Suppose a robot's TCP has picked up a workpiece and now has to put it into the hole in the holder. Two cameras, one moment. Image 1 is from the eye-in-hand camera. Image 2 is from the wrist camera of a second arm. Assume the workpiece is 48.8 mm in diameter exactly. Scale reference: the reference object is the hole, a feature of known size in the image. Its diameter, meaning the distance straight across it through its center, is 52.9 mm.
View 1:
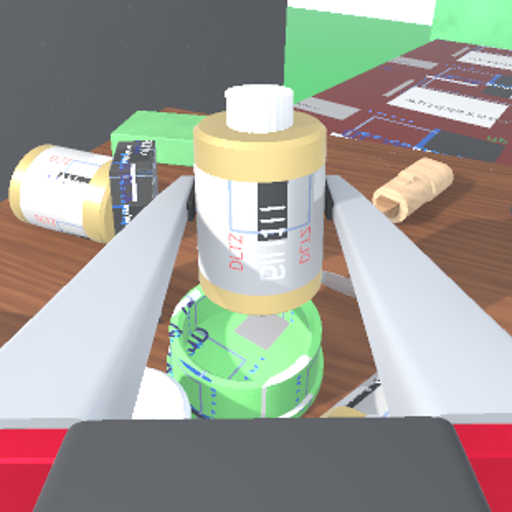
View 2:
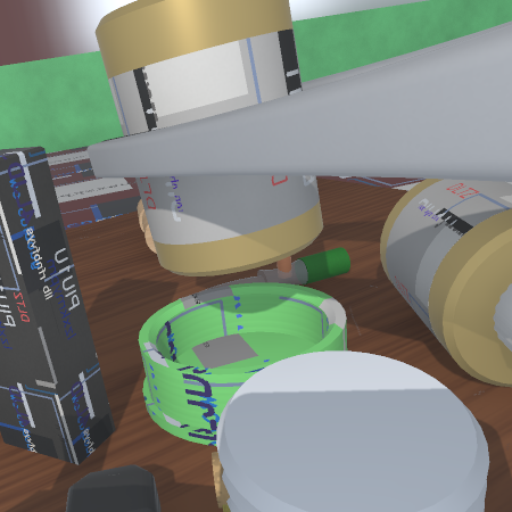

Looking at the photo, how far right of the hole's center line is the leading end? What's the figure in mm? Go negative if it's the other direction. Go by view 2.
2.8

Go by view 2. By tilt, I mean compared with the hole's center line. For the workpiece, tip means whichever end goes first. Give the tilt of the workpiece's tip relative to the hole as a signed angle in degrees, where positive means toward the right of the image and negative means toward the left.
+6°

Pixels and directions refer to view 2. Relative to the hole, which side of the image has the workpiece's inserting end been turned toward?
Right

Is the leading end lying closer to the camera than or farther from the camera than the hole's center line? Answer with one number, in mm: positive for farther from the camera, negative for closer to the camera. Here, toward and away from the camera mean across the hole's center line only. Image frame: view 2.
4.7

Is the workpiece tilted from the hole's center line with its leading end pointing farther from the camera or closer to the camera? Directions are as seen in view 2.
Closer

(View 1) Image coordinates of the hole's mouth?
(246, 322)

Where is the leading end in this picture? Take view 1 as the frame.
(260, 279)

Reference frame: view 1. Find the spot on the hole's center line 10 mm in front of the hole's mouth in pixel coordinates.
(246, 303)

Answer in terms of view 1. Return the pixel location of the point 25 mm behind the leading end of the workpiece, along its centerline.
(260, 222)

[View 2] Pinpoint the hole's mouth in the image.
(240, 321)

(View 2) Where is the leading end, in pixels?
(240, 247)

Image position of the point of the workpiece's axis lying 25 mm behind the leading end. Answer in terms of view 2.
(222, 162)

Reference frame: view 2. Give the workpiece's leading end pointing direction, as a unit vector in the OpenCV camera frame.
[0.24, 0.89, 0.40]

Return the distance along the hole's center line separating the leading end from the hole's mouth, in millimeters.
21.7

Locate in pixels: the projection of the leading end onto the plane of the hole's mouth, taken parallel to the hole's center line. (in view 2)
(248, 314)

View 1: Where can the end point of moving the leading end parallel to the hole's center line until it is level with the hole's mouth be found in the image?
(259, 321)
